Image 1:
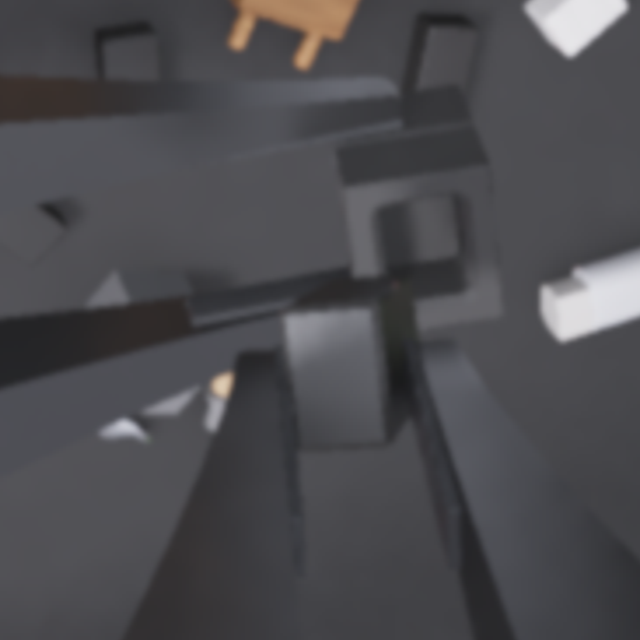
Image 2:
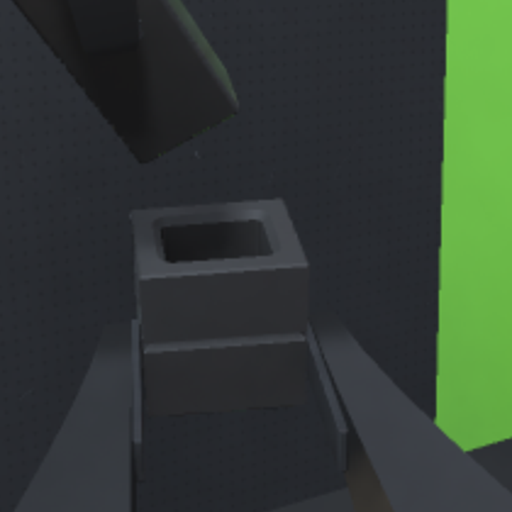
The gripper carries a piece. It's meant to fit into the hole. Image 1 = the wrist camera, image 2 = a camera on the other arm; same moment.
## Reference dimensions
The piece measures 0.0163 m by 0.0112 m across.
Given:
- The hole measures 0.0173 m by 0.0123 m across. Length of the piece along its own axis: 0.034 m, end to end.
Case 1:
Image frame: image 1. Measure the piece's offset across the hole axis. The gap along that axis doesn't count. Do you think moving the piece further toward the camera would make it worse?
Yes
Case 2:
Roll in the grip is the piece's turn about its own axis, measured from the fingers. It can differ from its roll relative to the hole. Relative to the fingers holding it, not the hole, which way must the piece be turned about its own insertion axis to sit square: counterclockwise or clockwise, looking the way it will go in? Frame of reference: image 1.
Clockwise
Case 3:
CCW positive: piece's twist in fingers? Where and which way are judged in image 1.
+3°
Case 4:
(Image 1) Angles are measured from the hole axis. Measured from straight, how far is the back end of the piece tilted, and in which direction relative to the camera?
30°, toward the camera
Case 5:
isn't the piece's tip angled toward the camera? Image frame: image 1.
no
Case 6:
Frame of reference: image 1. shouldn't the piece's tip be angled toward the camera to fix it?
yes
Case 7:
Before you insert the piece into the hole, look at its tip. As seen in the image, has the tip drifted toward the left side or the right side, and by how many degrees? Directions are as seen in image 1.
The right side, 8 degrees
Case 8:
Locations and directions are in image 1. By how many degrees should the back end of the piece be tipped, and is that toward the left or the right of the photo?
8°, toward the right.
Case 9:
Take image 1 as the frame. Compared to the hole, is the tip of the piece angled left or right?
Right.
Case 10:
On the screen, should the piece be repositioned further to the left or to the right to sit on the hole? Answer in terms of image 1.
It should be repositioned further to the right.
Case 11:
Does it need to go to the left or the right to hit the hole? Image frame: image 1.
right
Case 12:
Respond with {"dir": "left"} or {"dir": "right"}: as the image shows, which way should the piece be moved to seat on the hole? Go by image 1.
{"dir": "right"}
